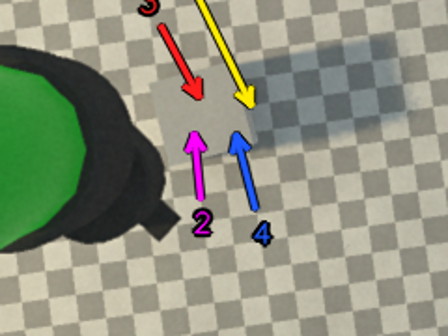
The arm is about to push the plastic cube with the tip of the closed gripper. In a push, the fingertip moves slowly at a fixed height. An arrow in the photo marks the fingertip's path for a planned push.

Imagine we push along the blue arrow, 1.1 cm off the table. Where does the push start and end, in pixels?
From (255, 208) to (236, 135)

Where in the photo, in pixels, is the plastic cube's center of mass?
(205, 113)

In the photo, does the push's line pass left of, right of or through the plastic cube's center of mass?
Right of it

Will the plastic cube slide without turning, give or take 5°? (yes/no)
no
